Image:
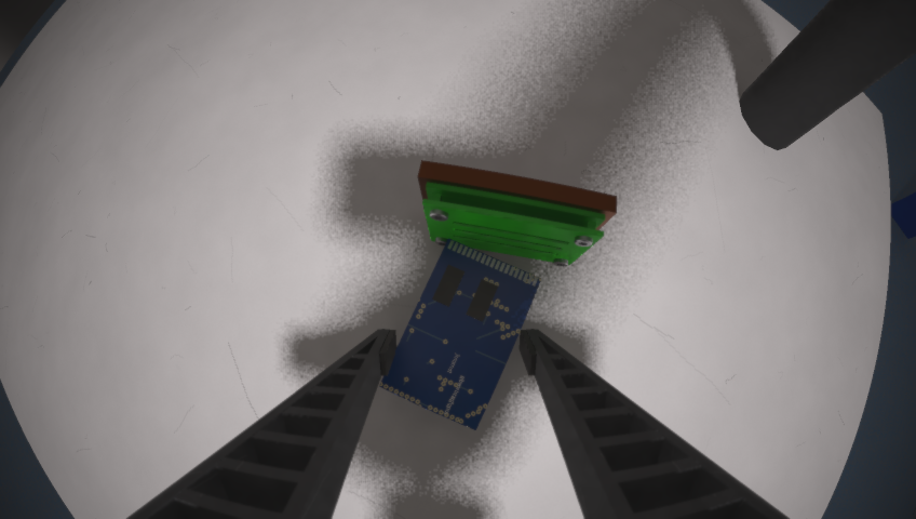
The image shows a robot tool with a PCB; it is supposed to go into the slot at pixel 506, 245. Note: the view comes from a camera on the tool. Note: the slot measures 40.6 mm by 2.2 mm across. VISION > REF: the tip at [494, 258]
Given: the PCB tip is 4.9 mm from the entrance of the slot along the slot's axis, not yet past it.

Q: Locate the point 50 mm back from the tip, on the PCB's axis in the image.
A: [442, 376]
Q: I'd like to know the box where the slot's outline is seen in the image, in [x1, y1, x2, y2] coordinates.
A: [454, 235, 557, 255]
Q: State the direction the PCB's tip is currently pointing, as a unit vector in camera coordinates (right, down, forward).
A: [0.41, -0.88, 0.23]
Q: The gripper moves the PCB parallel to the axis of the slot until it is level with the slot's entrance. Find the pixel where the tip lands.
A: [496, 246]
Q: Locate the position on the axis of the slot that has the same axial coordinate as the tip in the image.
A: [504, 257]
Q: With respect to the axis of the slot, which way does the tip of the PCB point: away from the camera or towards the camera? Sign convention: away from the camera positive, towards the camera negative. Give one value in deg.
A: 1.2
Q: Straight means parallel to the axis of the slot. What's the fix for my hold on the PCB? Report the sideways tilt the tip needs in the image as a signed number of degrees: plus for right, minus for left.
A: -13.9°
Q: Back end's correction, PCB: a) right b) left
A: a
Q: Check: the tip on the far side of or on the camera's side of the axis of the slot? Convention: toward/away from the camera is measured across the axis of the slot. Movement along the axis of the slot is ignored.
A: Far side
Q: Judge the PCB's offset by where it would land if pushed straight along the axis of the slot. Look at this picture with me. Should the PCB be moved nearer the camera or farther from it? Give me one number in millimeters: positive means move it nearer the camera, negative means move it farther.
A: +3.3 mm
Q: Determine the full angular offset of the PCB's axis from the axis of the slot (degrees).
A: 14.0°
